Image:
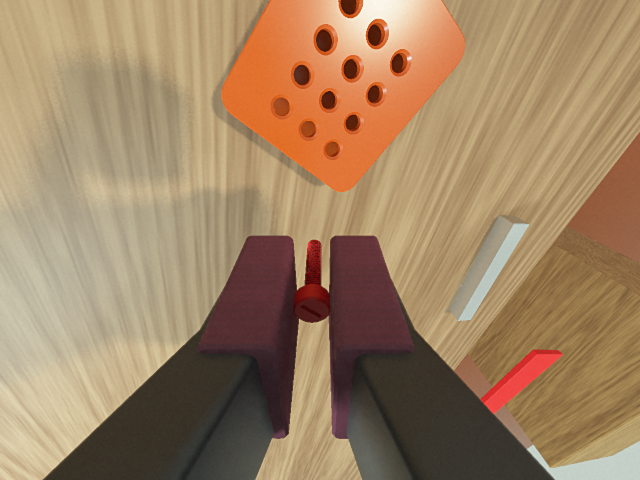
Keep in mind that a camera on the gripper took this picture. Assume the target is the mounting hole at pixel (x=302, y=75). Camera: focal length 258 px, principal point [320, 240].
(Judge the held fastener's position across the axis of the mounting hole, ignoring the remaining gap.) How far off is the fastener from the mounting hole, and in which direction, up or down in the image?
40 mm down

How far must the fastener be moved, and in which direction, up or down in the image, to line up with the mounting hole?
40 mm up

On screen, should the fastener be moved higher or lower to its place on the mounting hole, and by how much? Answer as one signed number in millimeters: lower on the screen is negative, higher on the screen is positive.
+40 mm

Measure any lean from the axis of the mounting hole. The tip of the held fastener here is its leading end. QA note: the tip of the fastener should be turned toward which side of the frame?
Left

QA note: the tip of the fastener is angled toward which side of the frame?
Right

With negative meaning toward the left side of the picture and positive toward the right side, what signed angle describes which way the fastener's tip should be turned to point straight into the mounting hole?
-10°

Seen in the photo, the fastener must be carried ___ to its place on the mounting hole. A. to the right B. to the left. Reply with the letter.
A

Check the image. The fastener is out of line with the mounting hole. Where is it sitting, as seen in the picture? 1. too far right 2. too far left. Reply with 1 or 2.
2

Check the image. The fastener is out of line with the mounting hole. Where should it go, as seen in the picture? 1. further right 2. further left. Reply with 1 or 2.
1
